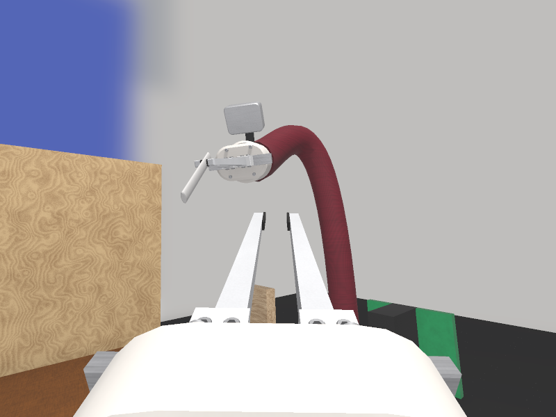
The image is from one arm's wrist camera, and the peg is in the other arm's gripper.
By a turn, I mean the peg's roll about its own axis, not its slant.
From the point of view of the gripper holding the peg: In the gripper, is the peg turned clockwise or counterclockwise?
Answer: Counterclockwise
